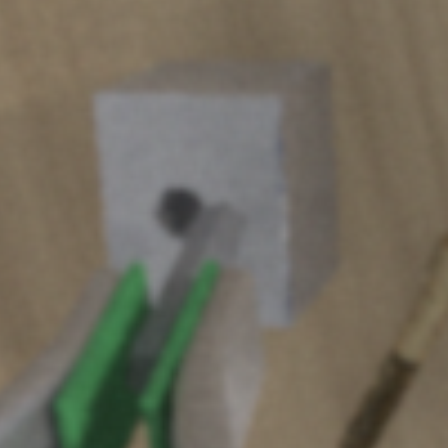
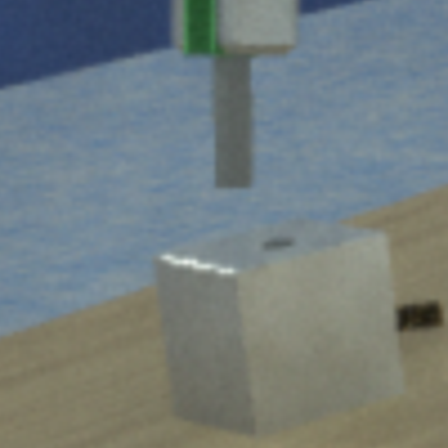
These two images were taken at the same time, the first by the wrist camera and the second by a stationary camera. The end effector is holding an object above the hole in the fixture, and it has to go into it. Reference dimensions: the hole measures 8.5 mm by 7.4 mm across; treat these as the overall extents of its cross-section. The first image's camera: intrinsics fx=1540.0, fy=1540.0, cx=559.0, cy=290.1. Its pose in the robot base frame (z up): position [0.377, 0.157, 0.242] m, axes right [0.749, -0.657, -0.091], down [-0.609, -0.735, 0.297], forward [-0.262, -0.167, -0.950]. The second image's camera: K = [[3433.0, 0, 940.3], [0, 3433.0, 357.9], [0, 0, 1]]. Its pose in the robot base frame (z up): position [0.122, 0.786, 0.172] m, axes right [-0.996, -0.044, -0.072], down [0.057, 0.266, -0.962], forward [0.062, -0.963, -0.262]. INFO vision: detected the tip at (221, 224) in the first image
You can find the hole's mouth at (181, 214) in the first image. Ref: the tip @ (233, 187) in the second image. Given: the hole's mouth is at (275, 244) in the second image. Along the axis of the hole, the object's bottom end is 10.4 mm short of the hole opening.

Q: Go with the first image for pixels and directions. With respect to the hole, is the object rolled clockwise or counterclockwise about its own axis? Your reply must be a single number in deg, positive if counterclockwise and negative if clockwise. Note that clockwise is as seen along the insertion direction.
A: 13

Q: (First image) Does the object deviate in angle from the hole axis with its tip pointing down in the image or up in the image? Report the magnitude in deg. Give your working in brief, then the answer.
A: Tip at (221, 224)
10 mm back along its center line: (207, 257)
If it were straight, that would be at (199, 243)
The difference has a component of 14.7 px down in the image
At about 7.35 px/mm, that's 14.7 / 7.35 = 2.0 mm
Its rear end leans asin(2.0 / 10) = 12° that way, so its tip points up in the image
=> up, 12°

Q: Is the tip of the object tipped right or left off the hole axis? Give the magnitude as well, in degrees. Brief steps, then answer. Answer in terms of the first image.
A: Tip at (221, 224)
10 mm back along its center line: (207, 257)
If it were straight, that would be at (199, 243)
The difference has a component of 6.3 px right
At about 7.44 px/mm, that's 6.3 / 7.44 = 0.8 mm
Its rear end leans asin(0.8 / 10) = 5° that way, so its tip points left
=> left, 5°

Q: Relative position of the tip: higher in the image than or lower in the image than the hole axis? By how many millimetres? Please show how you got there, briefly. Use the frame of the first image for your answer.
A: Tip at (221, 224), hole at (181, 214)
Gap along the axis ≈ 10.4 mm
Pushed straight in, it lands at (243, 205)
Its miss has a component of 10.0 px up in the image
Scale that way ≈ 6.75 px/mm
Offset = 10.0 / 6.75 = 1.5 mm
=> higher, 1.5 mm

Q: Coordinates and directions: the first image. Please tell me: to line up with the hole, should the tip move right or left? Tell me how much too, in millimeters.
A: left, 9.2 mm

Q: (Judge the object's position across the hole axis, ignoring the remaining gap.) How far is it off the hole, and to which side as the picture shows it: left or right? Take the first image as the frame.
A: 9.2 mm to the right

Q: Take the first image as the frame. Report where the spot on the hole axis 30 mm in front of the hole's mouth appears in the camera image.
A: (104, 273)

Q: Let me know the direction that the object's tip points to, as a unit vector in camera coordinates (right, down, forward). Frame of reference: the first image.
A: [0.00, -0.48, 0.88]

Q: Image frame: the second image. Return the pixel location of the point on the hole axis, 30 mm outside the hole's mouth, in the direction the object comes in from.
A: (255, 87)

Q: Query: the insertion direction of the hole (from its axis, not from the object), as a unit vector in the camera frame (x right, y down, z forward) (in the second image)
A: [0.07, 0.96, 0.26]

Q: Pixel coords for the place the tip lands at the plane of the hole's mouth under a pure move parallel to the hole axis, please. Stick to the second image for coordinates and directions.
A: (240, 240)
